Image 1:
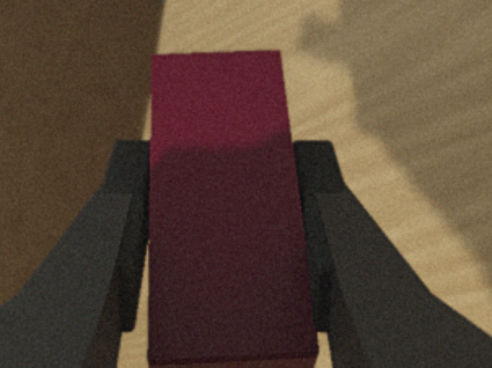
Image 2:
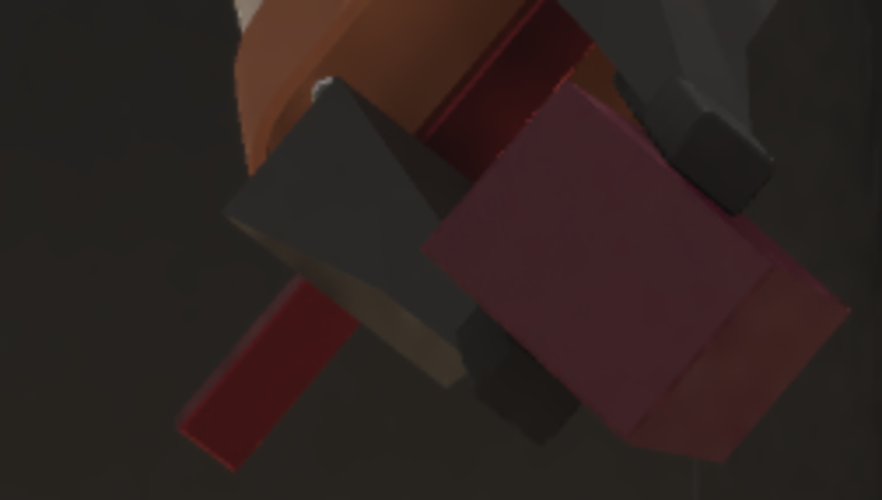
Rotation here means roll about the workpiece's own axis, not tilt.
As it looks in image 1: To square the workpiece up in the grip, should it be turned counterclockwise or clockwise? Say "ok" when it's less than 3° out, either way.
ok
